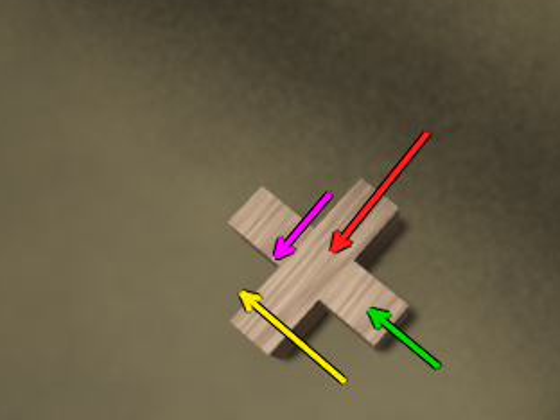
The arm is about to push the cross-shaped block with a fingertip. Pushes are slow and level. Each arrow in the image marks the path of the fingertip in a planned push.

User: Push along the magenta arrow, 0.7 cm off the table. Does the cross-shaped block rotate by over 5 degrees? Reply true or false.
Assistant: true
